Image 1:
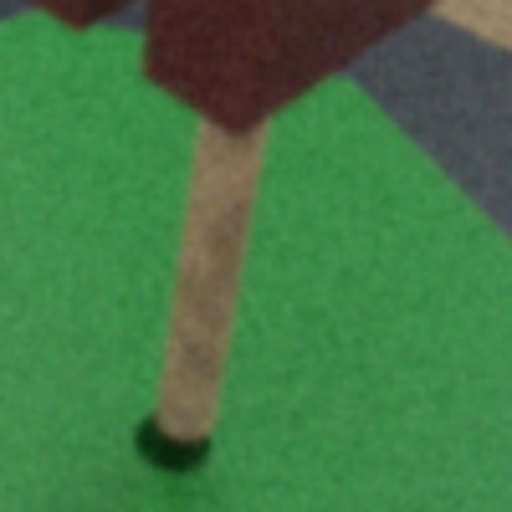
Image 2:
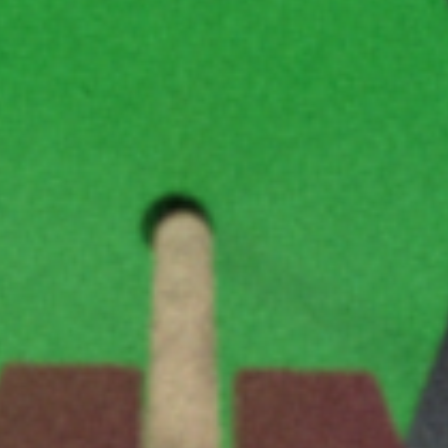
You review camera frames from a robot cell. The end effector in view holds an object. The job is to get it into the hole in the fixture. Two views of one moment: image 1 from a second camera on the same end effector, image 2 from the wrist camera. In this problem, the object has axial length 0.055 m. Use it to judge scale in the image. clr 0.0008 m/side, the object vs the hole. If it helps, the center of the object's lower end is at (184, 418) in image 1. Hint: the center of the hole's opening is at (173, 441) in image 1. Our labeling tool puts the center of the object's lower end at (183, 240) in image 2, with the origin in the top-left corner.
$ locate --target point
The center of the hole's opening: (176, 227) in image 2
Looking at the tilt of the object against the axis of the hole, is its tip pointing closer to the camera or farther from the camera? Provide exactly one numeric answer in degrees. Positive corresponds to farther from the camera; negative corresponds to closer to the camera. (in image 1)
0
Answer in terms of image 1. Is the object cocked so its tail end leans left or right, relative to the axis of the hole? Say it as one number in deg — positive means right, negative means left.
0
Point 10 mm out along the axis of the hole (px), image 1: (186, 348)
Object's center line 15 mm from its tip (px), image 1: (209, 272)
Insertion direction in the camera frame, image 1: [0.00, 0.78, 0.63]
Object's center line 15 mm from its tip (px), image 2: (183, 325)
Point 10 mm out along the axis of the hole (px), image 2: (174, 280)
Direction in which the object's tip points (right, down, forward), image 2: [0.00, -0.18, 0.98]
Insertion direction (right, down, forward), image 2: [0.00, -0.18, 0.98]
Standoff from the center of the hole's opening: 3 mm
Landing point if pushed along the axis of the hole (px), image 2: (183, 225)
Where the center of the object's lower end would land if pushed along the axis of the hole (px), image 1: (180, 444)
